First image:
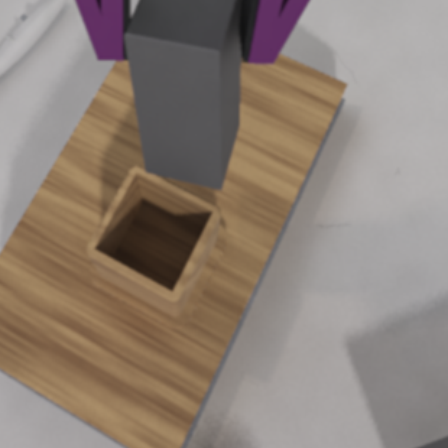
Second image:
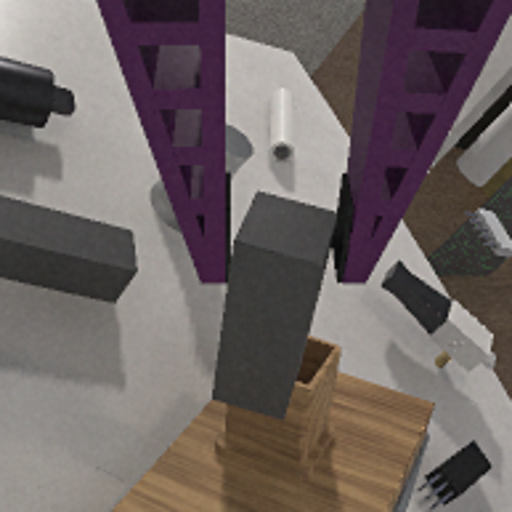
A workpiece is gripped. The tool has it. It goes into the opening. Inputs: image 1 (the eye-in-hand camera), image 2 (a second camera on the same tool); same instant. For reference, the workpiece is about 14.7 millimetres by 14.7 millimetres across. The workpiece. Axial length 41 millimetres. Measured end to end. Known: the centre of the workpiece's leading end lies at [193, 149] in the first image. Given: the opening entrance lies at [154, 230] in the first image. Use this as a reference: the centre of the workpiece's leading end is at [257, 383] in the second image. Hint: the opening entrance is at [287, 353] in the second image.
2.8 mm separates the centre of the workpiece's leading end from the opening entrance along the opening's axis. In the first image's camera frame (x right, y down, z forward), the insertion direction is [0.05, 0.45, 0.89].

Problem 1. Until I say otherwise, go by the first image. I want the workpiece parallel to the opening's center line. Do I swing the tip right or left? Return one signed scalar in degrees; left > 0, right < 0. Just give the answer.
1
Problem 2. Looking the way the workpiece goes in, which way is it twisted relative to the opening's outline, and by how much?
Counterclockwise, 12°
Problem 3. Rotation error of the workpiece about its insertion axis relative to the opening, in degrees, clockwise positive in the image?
-12
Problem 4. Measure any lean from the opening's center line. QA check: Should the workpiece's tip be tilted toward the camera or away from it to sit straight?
The tip should be tilted 14° away from the camera.
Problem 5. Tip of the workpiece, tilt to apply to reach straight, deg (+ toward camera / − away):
-14°
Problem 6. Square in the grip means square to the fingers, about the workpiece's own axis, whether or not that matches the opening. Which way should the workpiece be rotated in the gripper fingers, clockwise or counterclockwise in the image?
Counterclockwise
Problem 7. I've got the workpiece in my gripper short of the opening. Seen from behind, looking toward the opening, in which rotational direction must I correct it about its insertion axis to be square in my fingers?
Counter-clockwise
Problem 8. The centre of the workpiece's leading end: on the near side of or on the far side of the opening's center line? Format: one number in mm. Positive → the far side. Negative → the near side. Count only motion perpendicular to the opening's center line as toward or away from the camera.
14
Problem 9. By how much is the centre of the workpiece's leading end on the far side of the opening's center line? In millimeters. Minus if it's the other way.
14
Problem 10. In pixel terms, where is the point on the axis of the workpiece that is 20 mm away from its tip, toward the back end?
[189, 87]
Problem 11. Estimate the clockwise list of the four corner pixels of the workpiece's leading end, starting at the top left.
[167, 110], [239, 126], [221, 191], [145, 173]
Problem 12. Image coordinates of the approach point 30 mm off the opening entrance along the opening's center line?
[145, 185]
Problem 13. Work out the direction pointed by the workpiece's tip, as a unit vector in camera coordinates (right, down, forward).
[0.08, 0.65, 0.76]
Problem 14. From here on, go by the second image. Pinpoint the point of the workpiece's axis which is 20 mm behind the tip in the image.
[271, 314]
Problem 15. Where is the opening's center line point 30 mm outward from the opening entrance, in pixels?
[304, 230]
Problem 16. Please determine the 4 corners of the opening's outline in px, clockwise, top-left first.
[269, 325], [335, 346], [308, 385], [237, 360]
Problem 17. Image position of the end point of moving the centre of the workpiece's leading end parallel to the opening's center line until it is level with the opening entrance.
[255, 394]
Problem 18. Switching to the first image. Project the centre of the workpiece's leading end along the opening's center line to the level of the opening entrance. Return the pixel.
[193, 154]
